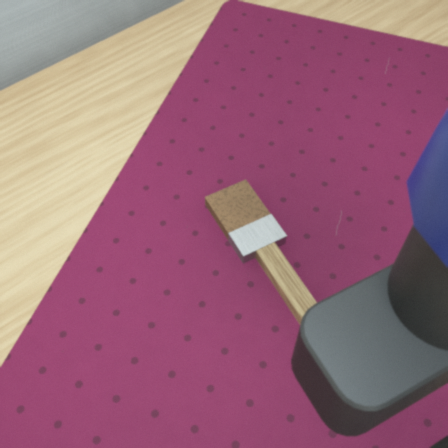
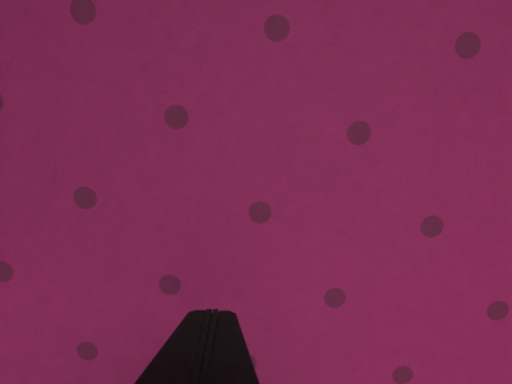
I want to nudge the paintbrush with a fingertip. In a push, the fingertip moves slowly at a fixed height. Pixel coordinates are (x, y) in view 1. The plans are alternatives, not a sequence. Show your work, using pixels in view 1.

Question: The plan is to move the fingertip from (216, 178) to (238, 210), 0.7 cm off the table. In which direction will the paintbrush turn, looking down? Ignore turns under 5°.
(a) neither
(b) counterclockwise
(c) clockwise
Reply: Center of mass: (270, 257)
The line of the push goes through the center of mass.
That leaves almost no lever to turn it.
Answer: a

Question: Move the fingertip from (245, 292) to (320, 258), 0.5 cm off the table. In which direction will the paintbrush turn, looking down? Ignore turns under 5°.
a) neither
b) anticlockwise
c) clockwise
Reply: Center of mass: (270, 257)
Looking along the push, its line passes 2.0 cm right of the center of mass.
Pushing on the right turns it counterclockwise.
Answer: b

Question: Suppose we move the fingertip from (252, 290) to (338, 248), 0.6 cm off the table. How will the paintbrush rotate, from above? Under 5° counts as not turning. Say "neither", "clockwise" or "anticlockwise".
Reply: Center of mass: (270, 257)
Looking along the push, its line passes 2.0 cm right of the center of mass.
Pushing on the right turns it counterclockwise.
Answer: anticlockwise

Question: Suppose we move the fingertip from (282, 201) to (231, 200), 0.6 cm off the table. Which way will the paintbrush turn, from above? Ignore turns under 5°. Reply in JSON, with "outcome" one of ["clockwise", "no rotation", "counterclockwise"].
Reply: Center of mass: (270, 257)
Looking along the push, its line passes 6.0 cm right of the center of mass.
Pushing on the right turns it counterclockwise.
Answer: {"outcome": "counterclockwise"}

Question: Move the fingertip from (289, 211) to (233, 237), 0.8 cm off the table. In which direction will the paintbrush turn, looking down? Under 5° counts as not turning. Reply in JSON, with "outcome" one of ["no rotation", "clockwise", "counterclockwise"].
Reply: Center of mass: (270, 257)
Looking along the push, its line passes 3.2 cm right of the center of mass.
Pushing on the right turns it counterclockwise.
Answer: {"outcome": "counterclockwise"}

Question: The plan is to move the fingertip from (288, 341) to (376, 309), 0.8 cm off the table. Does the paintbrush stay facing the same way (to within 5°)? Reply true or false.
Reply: Center of mass: (270, 257)
Looking along the push, its line passes 7.5 cm right of the center of mass.
Pushing on the right turns it counterclockwise.
Answer: false
